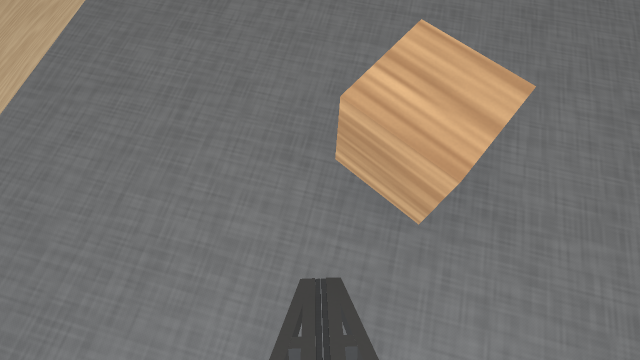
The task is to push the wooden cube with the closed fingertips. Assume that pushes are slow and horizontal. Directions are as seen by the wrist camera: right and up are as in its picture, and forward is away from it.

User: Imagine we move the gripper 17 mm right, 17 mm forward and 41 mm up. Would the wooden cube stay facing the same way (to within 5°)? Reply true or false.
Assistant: false

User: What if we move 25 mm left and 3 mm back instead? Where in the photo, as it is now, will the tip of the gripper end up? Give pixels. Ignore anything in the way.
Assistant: [235, 286]
